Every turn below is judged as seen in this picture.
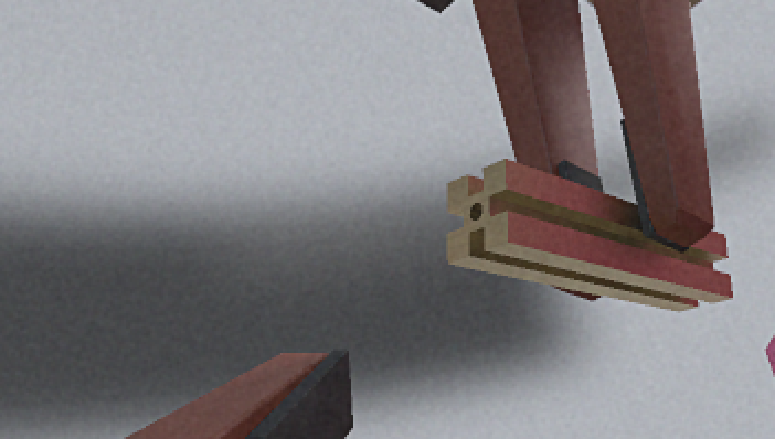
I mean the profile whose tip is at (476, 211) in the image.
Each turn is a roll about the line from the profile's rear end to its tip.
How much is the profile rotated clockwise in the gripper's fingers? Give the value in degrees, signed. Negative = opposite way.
12
